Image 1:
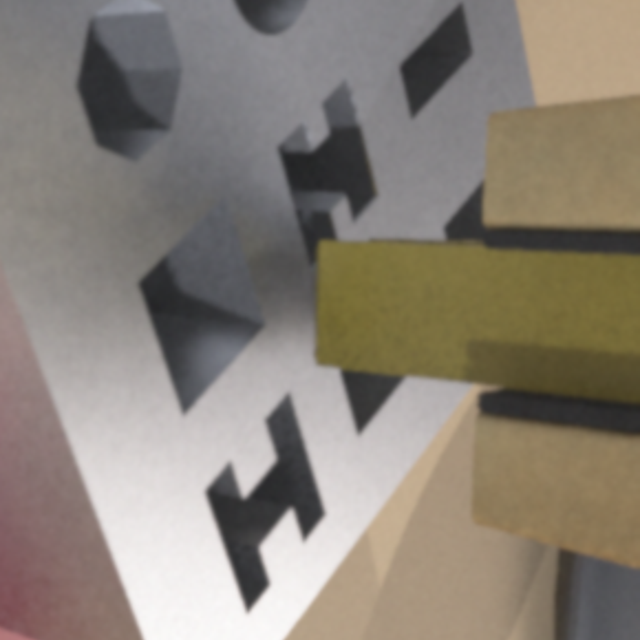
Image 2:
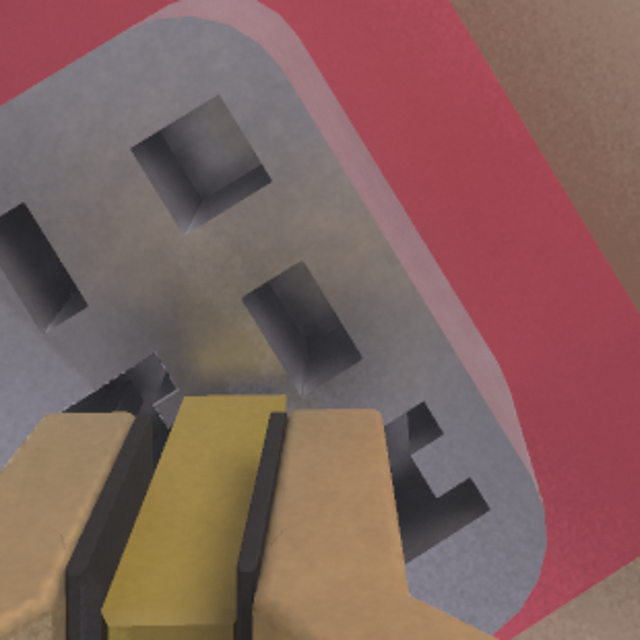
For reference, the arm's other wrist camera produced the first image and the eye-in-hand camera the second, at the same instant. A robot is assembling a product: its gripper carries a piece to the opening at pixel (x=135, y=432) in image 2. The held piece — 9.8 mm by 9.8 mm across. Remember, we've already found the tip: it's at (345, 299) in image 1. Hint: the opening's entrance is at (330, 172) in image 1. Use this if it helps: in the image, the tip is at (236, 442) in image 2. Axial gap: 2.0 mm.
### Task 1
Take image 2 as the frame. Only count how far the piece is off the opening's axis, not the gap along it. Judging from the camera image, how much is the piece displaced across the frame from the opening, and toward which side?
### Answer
10 mm toward the right
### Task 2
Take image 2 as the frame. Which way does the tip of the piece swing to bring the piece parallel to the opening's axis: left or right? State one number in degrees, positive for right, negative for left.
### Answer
-1
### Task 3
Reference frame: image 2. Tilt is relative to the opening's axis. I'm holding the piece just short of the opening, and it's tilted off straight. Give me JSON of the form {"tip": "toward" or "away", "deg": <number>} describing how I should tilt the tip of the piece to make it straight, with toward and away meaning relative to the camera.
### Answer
{"tip": "away", "deg": 2}
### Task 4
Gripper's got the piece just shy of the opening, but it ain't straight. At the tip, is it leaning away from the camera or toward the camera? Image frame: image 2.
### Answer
Toward
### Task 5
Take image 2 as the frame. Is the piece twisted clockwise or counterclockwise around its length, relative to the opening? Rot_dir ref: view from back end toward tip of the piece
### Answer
clockwise
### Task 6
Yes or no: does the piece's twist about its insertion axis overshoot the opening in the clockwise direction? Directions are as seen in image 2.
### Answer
Yes
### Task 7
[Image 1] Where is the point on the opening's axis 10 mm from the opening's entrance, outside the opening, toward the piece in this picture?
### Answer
(453, 176)
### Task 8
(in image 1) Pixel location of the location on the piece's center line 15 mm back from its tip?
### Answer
(538, 314)
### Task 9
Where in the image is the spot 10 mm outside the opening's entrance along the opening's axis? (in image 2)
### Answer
(113, 485)
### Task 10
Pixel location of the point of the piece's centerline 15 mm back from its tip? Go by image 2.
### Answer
(212, 532)
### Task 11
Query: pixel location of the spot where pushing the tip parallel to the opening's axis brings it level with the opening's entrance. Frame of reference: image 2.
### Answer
(238, 432)
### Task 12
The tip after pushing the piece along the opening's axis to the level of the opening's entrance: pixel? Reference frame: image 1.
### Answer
(321, 297)
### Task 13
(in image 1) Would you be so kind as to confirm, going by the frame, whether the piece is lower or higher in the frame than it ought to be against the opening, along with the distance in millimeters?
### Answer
Lower, 10 mm
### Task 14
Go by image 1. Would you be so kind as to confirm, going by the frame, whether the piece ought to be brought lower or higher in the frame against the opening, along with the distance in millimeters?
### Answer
Higher, 10 mm
